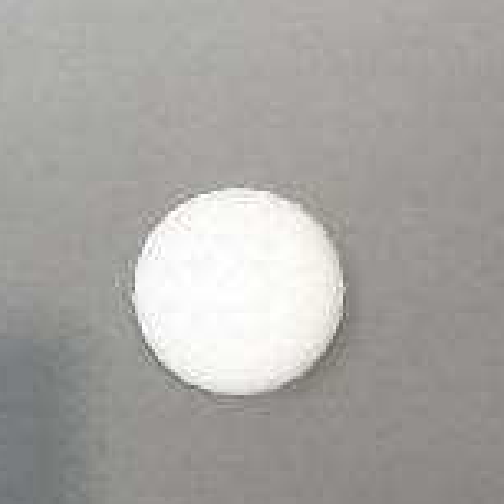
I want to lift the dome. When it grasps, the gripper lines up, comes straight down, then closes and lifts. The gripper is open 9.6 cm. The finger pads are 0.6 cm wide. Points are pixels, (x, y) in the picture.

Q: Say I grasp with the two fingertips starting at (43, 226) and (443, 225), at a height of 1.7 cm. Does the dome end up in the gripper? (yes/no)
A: no
